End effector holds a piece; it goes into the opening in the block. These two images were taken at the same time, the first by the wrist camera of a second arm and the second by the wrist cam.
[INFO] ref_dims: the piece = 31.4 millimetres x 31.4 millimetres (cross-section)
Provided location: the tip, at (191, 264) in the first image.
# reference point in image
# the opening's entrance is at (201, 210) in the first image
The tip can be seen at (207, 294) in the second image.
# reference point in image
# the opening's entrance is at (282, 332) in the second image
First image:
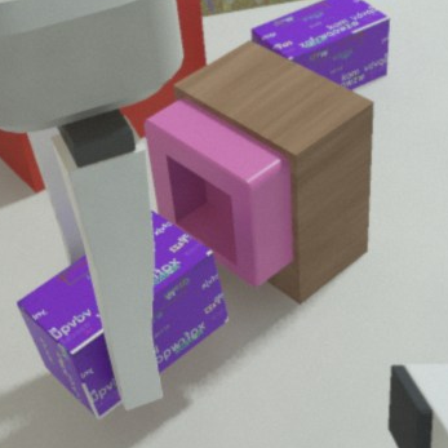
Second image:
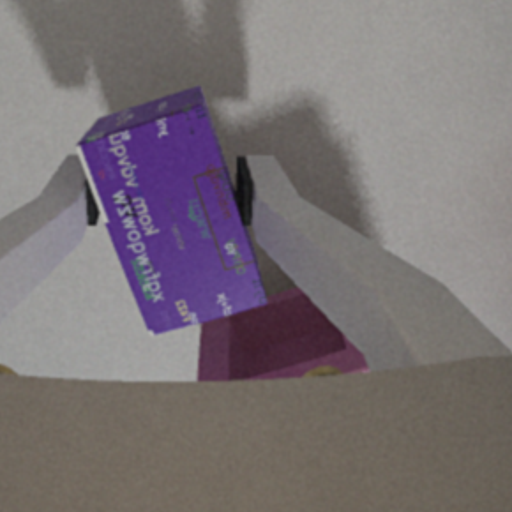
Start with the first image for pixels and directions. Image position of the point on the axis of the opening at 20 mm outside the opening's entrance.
(158, 240)

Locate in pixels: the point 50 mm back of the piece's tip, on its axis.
(68, 352)

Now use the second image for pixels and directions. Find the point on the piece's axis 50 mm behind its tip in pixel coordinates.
(148, 128)

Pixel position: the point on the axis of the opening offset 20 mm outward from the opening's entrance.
(261, 277)

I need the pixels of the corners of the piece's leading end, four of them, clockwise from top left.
(159, 284), (254, 256), (265, 304), (153, 335)

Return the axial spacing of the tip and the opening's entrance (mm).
19 mm

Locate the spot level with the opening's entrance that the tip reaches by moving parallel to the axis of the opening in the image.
(230, 345)

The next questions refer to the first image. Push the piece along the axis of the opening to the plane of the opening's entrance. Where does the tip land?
(233, 233)

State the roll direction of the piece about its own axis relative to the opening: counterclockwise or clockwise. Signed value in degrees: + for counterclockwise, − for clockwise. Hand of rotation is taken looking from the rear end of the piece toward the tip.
4

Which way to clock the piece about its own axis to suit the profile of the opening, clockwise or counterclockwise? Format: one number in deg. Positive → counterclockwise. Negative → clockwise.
-4

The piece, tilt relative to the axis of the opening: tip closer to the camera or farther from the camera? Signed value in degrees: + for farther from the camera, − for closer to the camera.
-4

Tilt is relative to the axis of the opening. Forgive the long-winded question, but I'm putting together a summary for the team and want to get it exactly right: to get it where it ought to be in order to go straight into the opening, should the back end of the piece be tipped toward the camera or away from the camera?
Toward

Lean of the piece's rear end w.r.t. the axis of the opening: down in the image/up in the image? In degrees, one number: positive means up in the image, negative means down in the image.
-1

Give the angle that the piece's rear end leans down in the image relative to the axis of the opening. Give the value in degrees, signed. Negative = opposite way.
1

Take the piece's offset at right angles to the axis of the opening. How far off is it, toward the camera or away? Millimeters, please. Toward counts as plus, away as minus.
+10 mm
